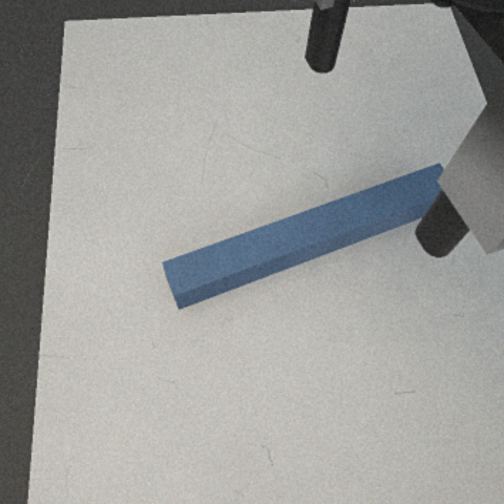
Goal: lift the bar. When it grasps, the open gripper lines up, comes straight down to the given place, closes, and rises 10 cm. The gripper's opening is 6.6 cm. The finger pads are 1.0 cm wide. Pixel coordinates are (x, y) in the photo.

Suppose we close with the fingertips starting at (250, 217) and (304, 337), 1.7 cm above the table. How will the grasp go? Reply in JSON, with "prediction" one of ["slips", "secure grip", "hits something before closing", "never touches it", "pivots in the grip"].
{"prediction": "slips"}
